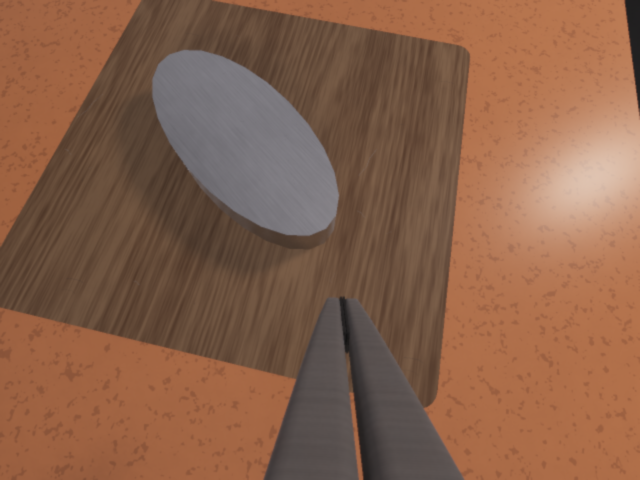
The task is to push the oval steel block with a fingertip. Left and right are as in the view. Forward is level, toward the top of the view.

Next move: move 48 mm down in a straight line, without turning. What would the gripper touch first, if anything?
Nothing
